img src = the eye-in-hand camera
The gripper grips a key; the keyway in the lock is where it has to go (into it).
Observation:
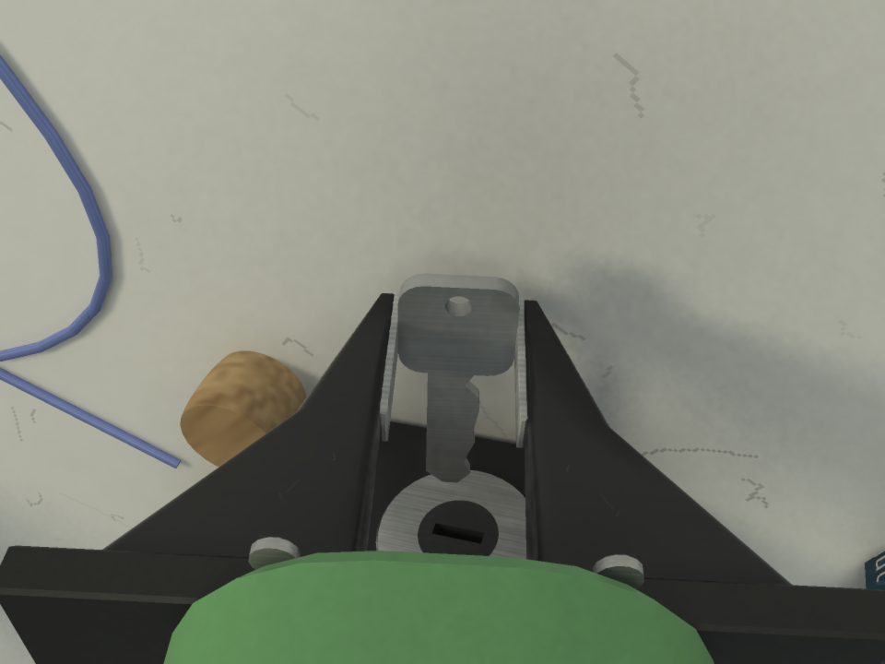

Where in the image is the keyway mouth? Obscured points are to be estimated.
(458, 533)

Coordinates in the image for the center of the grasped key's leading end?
(450, 478)

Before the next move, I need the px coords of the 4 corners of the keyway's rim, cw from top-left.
(435, 523), (484, 533), (481, 544), (431, 533)

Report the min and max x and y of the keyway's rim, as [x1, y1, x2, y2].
[431, 523, 484, 544]

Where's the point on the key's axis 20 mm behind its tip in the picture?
(453, 404)

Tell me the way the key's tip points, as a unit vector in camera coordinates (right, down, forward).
[-0.03, 0.73, 0.68]

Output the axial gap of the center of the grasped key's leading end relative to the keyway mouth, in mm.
8.0

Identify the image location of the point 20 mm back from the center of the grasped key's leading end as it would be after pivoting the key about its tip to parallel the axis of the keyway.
(443, 404)

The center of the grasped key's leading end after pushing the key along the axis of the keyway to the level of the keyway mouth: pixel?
(452, 504)

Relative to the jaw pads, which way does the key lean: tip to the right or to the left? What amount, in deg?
0°

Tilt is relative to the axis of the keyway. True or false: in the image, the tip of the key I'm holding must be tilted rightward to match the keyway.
True

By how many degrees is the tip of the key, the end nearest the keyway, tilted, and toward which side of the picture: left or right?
5° to the left

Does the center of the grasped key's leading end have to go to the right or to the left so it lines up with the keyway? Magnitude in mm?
0.5 mm right

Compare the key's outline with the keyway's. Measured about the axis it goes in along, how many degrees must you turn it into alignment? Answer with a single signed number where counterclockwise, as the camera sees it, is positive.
-14 degrees

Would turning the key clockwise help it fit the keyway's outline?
Yes.

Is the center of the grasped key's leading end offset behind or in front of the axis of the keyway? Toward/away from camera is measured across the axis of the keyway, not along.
behind
